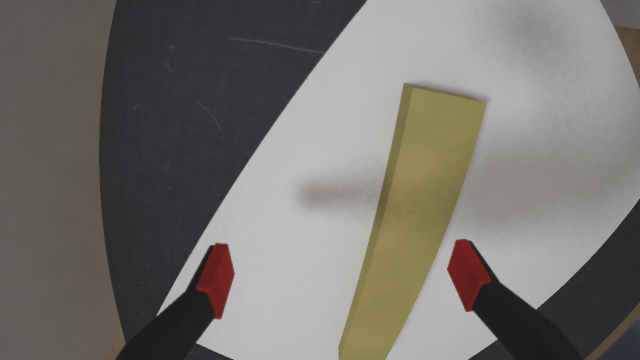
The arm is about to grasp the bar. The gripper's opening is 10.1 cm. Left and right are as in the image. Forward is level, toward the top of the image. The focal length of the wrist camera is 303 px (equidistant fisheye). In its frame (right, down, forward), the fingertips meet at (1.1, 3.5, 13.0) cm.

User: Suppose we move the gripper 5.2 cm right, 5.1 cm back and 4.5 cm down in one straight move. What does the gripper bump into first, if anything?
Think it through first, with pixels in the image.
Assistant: Path of the gripper's tip: (344, 260) to (411, 269)
Height above the table: 5.6 cm to 1.1 cm
Nothing is in the way.
Answer: Nothing

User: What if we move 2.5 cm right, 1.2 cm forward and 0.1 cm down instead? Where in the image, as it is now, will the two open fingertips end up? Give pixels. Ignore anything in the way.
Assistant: (284, 239) and (500, 231)
